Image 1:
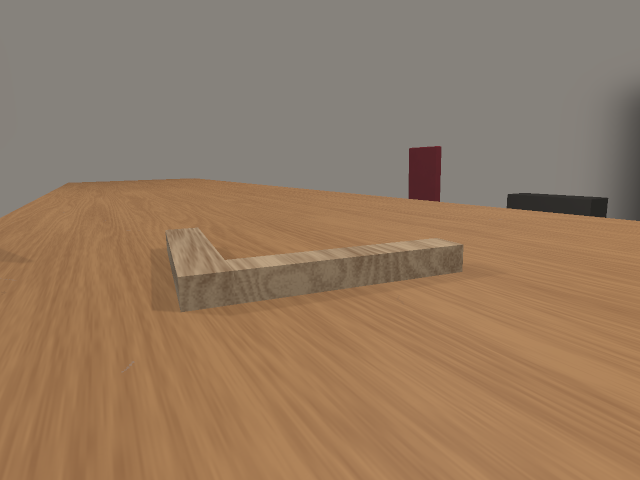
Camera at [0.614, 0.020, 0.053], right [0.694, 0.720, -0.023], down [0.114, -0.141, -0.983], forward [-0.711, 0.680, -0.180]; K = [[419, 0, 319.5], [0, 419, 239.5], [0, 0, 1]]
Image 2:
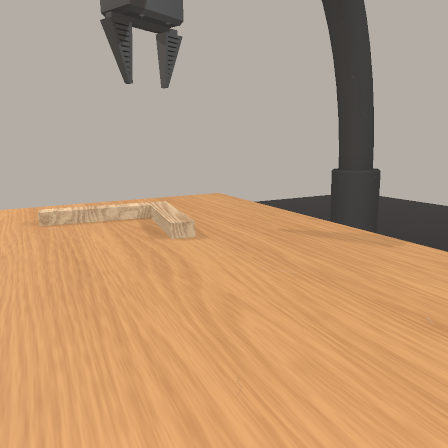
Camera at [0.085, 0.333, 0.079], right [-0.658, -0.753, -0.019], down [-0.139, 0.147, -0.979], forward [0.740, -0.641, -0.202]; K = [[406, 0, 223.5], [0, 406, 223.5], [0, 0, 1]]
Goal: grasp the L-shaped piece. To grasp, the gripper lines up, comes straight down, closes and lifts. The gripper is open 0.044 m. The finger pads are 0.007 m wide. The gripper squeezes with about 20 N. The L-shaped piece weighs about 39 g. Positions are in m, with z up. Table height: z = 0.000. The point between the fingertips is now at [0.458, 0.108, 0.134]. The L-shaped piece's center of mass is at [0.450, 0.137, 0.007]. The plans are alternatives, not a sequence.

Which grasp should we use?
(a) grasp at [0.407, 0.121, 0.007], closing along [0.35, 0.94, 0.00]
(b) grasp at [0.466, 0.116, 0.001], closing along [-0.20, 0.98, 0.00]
(a)

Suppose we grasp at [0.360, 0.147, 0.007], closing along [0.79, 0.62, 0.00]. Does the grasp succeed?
No

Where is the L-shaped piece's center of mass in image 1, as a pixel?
[260, 261]
